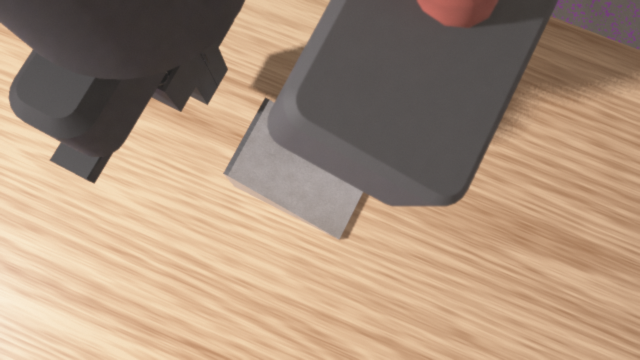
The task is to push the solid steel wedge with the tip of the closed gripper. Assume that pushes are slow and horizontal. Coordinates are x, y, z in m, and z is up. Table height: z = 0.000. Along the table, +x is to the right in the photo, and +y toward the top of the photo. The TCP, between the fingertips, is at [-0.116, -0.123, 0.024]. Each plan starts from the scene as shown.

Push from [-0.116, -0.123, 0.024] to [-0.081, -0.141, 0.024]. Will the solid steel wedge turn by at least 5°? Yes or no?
Yes

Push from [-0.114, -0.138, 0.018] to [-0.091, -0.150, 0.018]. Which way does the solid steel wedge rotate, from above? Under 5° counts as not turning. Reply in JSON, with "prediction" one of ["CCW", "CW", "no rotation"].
{"prediction": "no rotation"}
